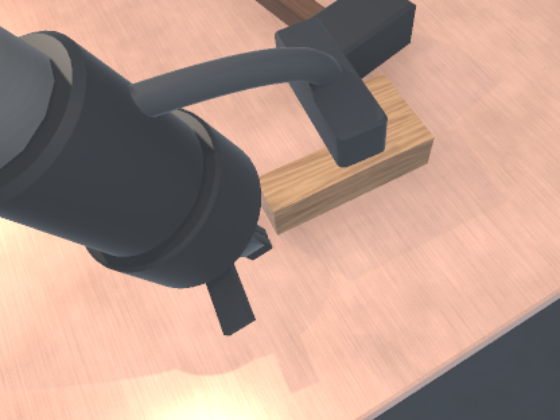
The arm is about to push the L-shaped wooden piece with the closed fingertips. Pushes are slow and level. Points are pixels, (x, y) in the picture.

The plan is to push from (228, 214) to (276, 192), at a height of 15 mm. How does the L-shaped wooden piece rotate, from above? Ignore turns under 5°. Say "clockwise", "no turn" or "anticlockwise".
no turn
